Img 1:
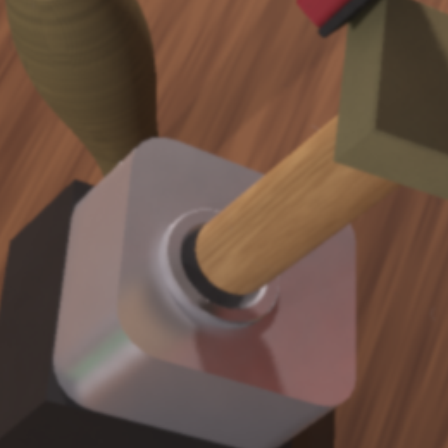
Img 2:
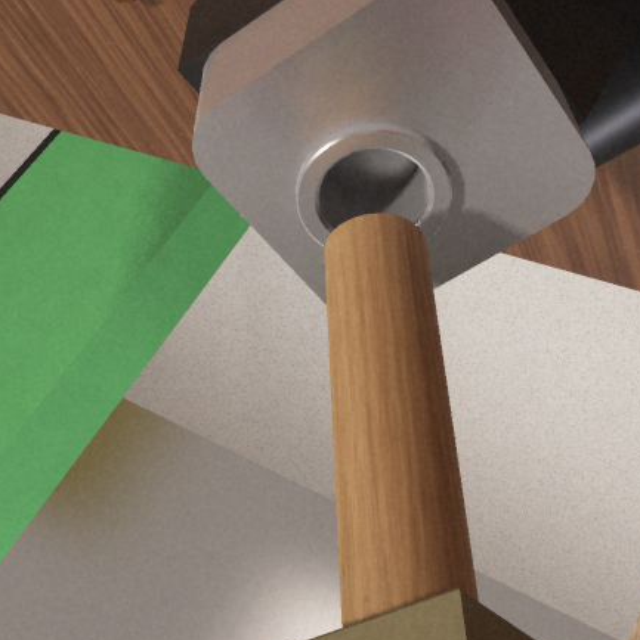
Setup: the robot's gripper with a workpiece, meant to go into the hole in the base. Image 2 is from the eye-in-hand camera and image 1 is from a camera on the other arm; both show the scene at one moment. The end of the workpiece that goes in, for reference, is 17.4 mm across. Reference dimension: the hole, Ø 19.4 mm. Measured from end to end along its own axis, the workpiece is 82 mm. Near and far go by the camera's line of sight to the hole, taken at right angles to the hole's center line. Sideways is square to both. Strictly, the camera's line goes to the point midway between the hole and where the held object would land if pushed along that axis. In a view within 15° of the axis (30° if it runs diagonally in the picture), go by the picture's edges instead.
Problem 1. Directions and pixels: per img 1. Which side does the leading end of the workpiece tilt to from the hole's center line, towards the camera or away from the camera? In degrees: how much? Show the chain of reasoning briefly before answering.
Leading end at (236, 254)
50 mm back along its center line: (358, 158)
If it were straight, that would be at (382, 134)
The difference has a component of 30.8 px towards the camera
At about 3.45 px/mm, that's 30.8 / 3.45 = 8.9 mm
Its back end leans asin(8.9 / 50) = 10° that way, so its leading end points away from the camera
Answer: away, 10 deg
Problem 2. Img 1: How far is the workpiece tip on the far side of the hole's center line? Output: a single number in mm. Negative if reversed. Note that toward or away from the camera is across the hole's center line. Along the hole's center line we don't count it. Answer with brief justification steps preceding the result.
Img 1: leading end at (236, 254), hole at (224, 265)
Img 2: leading end at (375, 249), hole at (374, 199)
Let g be the gap along the axis, d the offset away from img 1's camera, and s the offset downward in img 1
s ≈ -0.1 mm
In img 1 it looks 3.1 mm out along the axis: 0.69 g + 0.72 d = 3.1
In img 2 it looks 8.6 mm out along the axis: 0.55 g - 0.82 d + 0.13 s = 8.6
Solving: g = 9.1 mm, d = -4.4 mm
Answer: -4.4
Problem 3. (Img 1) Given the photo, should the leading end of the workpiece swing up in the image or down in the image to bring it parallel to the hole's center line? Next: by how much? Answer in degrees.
down, 1 deg
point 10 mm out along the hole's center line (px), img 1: (251, 243)
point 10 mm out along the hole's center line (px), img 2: (378, 232)
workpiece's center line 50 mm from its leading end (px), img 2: (401, 518)
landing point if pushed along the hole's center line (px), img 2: (372, 219)
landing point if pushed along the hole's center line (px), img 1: (212, 274)
